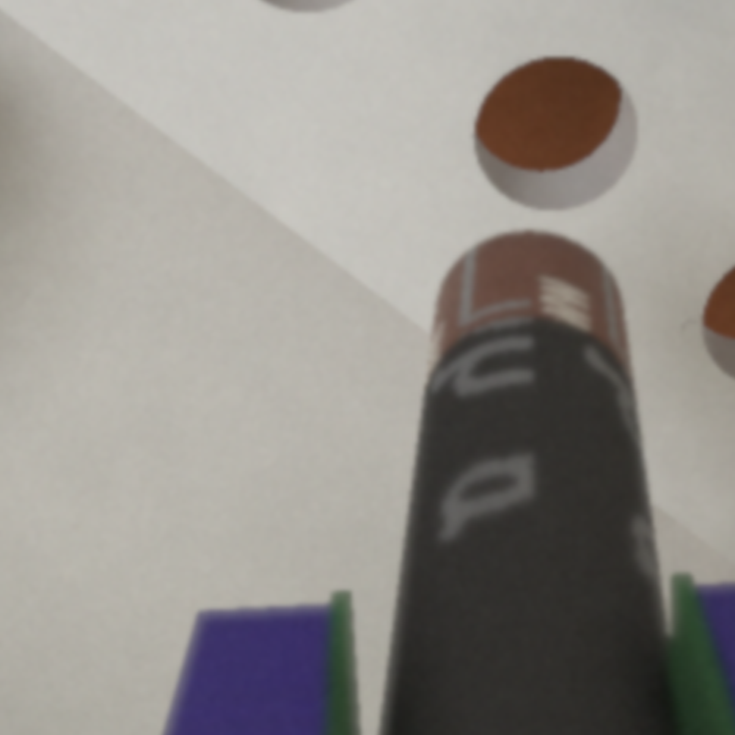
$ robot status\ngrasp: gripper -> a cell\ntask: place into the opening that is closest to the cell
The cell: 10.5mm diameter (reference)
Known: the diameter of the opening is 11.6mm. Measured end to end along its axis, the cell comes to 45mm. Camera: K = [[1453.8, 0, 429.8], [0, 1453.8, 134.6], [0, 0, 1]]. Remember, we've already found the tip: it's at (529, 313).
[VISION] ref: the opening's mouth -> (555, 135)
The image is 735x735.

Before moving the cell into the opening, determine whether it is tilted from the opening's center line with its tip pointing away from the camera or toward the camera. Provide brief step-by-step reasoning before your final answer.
Tip at (529, 313)
30 mm back along its center line: (529, 690)
If it were straight, that would be at (609, 695)
The difference has a component of 20.6 px toward the camera
At about 22.07 px/mm, that's 20.6 / 22.07 = 0.9 mm
Its tail end leans asin(0.9 / 30) = 2° that way, so its tip points away from the camera
Final answer: away

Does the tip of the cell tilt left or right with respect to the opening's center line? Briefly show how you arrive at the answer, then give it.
Tip at (529, 313)
30 mm back along its center line: (529, 690)
If it were straight, that would be at (609, 695)
The difference has a component of 76.0 px left
At about 27.44 px/mm, that's 76.0 / 27.44 = 2.8 mm
Its tail end leans asin(2.8 / 30) = 5° that way, so its tip points right
Final answer: right

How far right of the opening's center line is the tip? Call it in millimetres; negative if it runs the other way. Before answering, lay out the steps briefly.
Tip at (529, 313), opening at (555, 135)
Gap along the axis ≈ 23.3 mm
Pushed straight in, it lands at (497, 160)
Its miss has a component of 63.5 px left
Scale that way ≈ 14.21 px/mm
Offset = 63.5 / 14.21 = 4.5 mm
Final answer: -4.5
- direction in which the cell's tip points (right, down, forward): [0.06, -0.34, 0.94]
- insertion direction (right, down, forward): [-0.03, -0.35, 0.94]
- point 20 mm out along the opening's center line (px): (595, 256)
